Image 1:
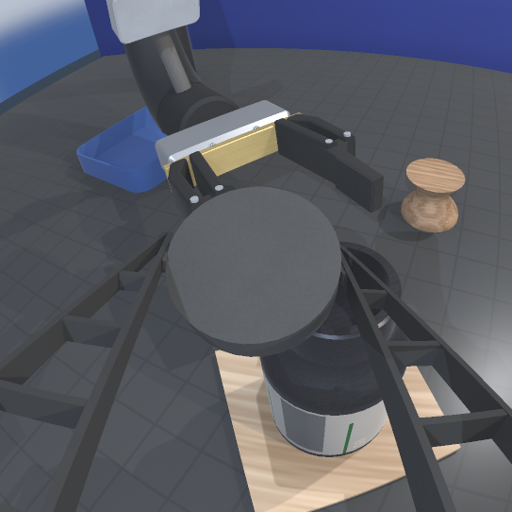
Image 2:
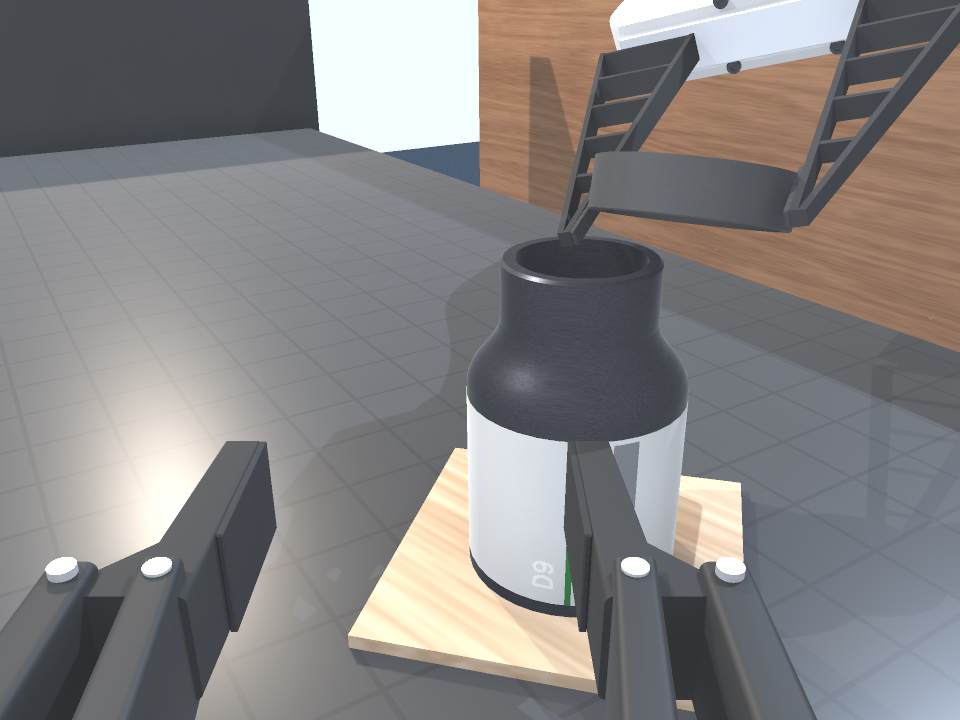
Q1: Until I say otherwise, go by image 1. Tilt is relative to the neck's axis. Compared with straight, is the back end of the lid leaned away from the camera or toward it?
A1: Toward the camera
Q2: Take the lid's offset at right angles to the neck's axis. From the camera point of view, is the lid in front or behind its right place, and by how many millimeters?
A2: In front, 5.4 mm
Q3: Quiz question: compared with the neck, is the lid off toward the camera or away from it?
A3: Toward it
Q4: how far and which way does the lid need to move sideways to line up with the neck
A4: 25.6 mm right
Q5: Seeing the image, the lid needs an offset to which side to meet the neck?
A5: The right
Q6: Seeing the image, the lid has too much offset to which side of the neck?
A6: The left
